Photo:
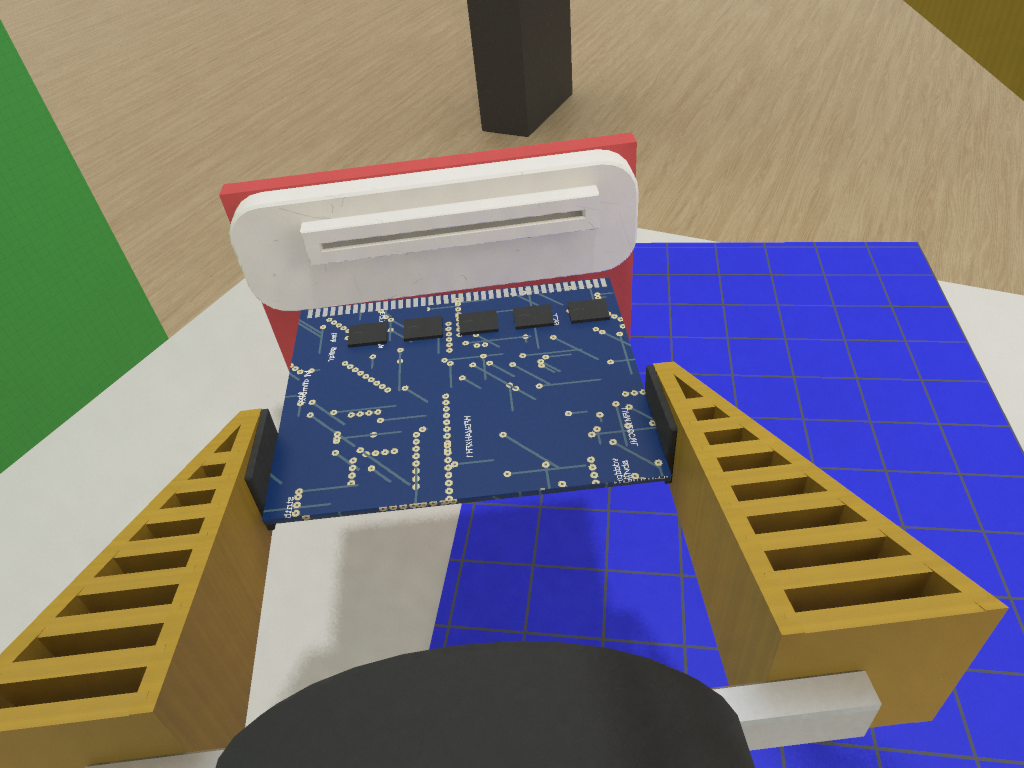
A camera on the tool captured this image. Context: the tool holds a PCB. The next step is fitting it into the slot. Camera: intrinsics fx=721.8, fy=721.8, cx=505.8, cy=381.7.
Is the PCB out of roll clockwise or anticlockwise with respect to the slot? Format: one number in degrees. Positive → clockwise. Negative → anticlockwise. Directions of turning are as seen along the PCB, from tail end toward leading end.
1

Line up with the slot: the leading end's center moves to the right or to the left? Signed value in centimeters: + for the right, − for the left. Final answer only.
0.0

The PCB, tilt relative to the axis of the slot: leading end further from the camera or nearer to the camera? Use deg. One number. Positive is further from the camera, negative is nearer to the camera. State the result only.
-2

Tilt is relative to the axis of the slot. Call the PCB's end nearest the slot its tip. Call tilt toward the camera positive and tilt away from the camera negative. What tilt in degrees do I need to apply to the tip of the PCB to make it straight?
-2°

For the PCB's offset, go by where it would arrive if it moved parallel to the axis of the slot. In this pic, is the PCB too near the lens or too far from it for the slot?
Too near

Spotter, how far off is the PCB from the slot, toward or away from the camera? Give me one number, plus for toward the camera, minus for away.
+5 mm

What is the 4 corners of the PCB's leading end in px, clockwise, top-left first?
[308, 308], [602, 277], [602, 282], [309, 313]

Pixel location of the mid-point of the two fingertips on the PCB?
[462, 413]

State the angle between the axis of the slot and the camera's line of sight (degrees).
30°

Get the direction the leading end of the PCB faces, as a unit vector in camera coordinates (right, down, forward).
[-0.08, -0.70, 0.71]

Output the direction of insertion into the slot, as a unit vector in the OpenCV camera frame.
[-0.09, -0.67, 0.74]

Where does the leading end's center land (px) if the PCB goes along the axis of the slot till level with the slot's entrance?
[450, 216]
